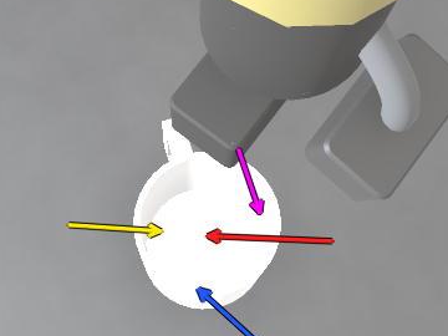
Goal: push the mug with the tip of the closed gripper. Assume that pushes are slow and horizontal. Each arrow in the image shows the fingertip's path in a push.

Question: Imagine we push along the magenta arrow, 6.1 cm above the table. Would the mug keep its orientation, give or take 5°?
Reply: No
